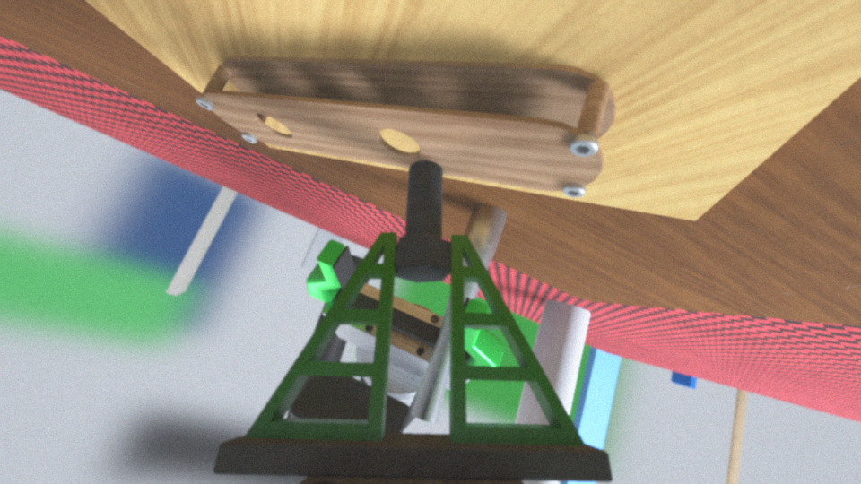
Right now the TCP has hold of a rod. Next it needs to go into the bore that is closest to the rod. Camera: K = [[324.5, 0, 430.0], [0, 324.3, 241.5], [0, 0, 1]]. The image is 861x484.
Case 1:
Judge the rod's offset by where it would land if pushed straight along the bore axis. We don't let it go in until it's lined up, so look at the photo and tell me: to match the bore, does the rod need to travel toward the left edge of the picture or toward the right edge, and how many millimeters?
Toward the left edge, 11.9 mm
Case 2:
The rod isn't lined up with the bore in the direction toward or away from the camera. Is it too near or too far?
Too far
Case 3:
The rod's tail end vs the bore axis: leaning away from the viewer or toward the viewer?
Toward
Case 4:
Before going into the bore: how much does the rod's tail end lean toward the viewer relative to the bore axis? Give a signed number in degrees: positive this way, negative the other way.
14
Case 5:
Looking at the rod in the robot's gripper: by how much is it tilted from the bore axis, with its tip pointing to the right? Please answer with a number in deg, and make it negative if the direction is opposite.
-15
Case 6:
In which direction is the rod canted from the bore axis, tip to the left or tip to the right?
Left
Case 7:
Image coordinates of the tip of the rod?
(425, 171)
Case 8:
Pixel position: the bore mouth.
(398, 143)
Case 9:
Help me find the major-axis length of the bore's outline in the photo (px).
44 px
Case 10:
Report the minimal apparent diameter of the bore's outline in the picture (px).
20 px
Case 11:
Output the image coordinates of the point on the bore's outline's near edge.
(401, 133)
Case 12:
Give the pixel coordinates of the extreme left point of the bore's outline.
(378, 134)
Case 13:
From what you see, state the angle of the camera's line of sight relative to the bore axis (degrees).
64 degrees
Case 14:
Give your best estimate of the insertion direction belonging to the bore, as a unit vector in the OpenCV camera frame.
[0.33, -0.92, 0.22]
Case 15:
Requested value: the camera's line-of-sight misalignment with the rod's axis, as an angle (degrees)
54 degrees
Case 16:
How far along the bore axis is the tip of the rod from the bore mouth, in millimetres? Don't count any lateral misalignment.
2.3 mm
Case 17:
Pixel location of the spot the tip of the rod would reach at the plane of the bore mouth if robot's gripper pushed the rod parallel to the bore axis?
(427, 165)
